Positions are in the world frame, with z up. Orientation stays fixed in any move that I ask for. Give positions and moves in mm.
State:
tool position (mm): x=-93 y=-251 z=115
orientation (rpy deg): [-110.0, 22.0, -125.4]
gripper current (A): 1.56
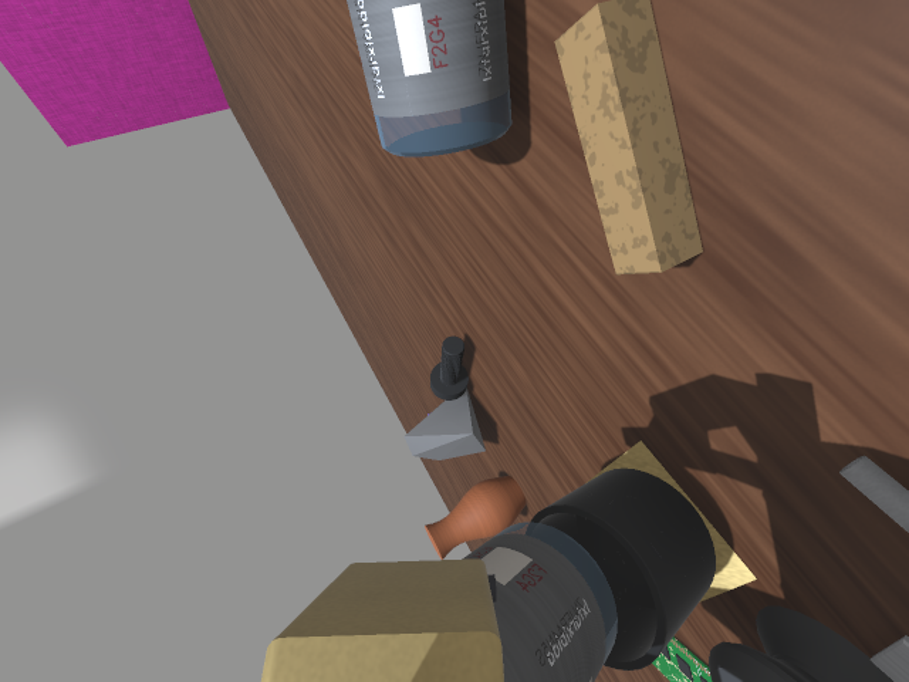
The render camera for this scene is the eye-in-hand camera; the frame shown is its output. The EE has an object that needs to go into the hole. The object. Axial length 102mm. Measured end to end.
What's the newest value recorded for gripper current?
1.56 A
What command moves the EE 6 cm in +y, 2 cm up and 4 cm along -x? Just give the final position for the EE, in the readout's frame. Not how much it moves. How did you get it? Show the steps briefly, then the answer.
Now at x=-93 y=-251 z=115
Move by x=-40 y=60 z=20
x: -93 - 40 = -133
y: -251 + 60 = -191
z: 115 + 20 = 135
So: x=-133 y=-191 z=135
